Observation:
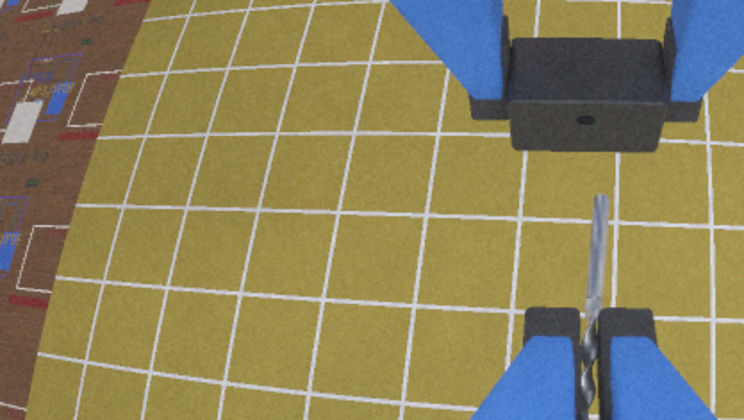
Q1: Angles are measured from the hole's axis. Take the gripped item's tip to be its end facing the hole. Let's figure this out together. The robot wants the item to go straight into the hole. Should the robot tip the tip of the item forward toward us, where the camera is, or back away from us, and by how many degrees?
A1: Forward toward us, 10 degrees.

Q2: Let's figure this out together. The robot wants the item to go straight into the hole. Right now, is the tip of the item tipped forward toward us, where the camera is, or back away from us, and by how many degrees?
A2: Back away from us, 10 degrees.

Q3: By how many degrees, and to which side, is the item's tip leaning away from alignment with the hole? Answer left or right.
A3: 4 degrees, right

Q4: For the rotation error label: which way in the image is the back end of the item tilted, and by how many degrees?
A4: Left, 4°

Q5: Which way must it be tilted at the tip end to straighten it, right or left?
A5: left

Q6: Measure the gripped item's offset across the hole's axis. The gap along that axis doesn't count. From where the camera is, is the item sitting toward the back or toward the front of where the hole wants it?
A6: front

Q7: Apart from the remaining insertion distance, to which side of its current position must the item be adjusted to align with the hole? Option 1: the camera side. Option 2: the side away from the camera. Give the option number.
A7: 2

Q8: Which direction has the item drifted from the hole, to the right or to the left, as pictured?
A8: It has drifted to the right.

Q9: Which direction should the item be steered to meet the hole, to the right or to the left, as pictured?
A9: It should be steered to the left.

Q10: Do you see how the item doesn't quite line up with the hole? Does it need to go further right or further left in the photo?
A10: It needs to go further left.
